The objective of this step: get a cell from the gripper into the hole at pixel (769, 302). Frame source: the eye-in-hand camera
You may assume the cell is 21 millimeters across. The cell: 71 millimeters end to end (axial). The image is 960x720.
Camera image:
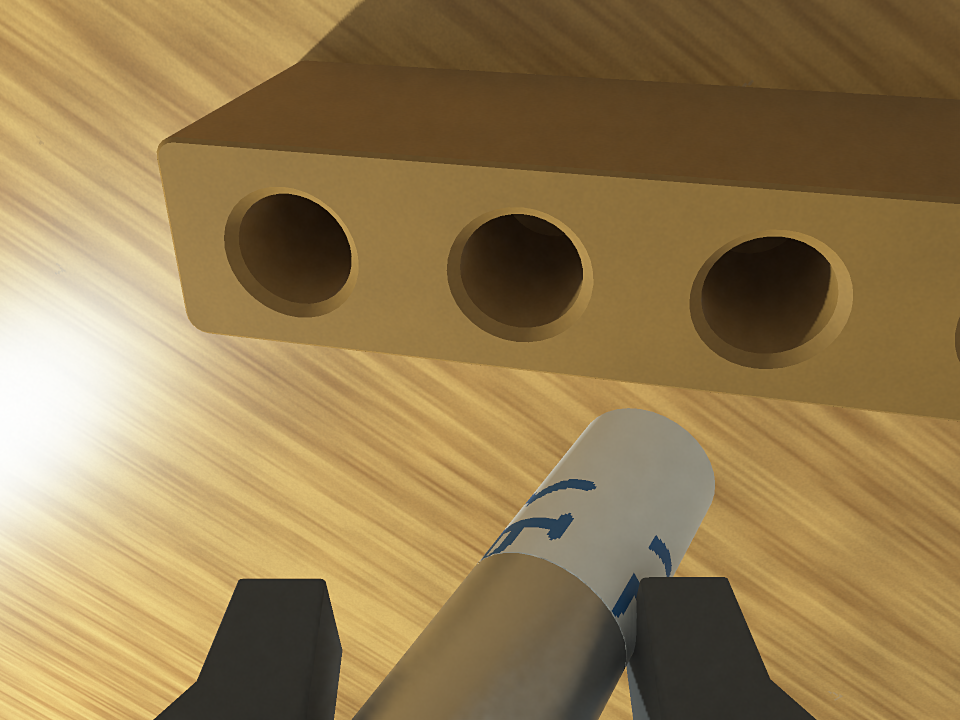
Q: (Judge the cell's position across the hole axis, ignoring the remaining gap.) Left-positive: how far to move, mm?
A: -20.1 mm

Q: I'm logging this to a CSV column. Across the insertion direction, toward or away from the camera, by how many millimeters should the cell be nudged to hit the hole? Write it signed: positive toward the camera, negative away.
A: 8.8

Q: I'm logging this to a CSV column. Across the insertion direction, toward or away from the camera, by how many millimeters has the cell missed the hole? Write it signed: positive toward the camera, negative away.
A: -8.8

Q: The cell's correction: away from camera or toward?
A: Toward the camera.

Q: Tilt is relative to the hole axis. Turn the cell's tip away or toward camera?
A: toward

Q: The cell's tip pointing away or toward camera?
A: away

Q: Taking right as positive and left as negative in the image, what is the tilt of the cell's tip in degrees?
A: 18°
